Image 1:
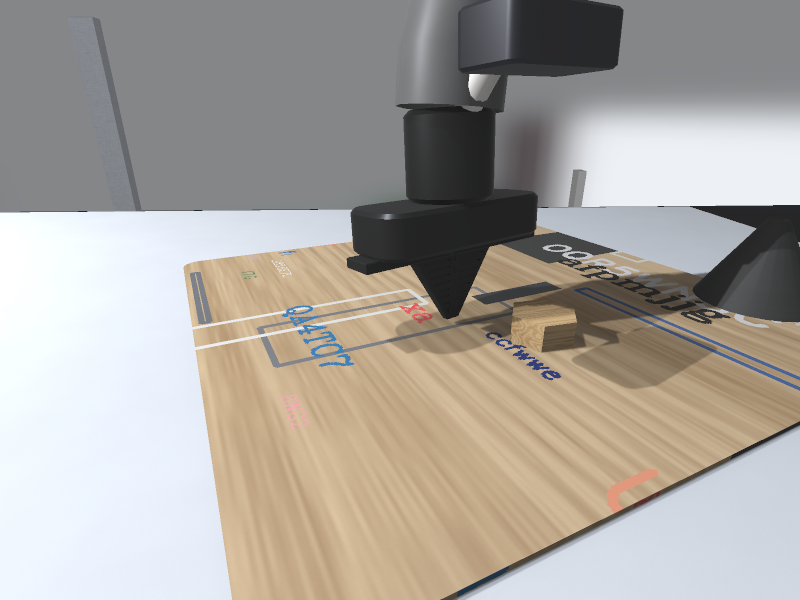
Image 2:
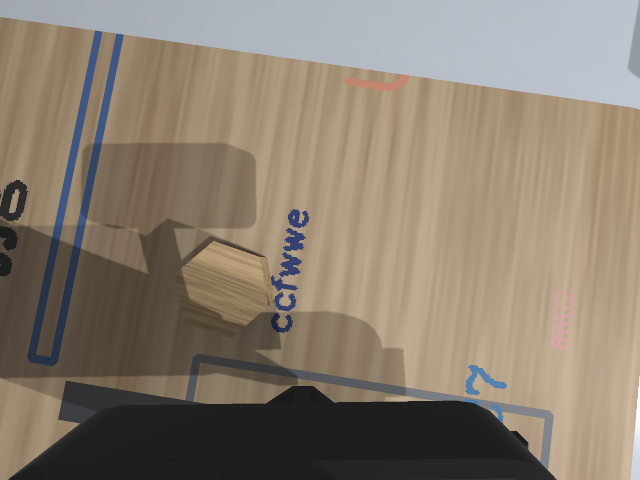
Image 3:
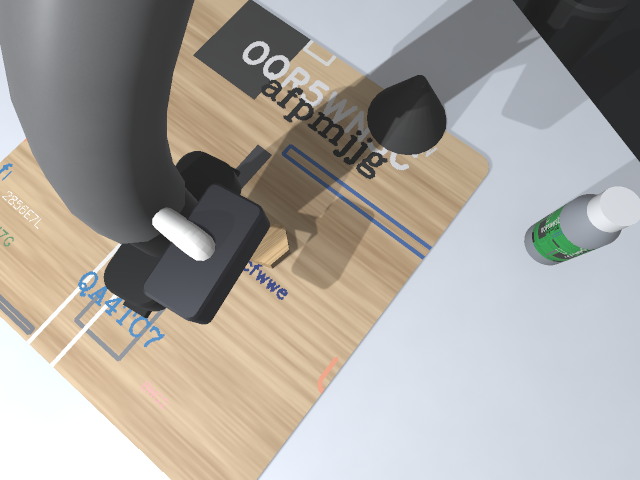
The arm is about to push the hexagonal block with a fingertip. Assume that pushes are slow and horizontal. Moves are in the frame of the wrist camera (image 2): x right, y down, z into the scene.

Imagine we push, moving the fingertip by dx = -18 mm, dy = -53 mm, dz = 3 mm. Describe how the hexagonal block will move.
It slides, and turns counterclockwise by about 35° (seen from above).

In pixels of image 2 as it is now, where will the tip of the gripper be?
(264, 270)

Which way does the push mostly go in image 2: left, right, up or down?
up

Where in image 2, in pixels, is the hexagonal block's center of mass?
(228, 287)
